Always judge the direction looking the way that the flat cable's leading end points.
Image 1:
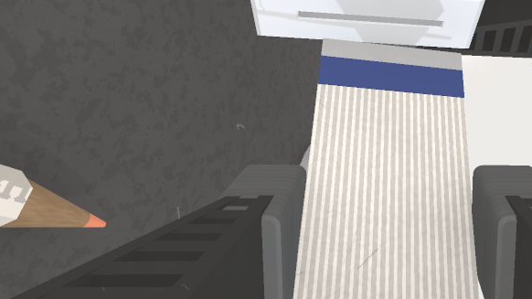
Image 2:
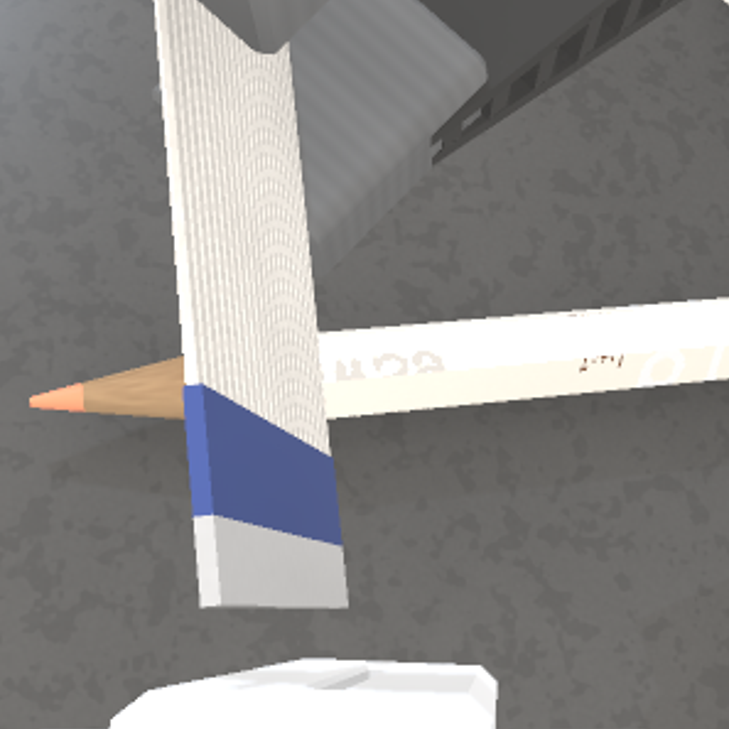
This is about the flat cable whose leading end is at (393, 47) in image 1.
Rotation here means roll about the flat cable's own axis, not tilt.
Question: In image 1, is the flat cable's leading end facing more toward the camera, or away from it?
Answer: away
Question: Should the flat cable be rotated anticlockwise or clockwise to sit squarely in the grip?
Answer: anticlockwise
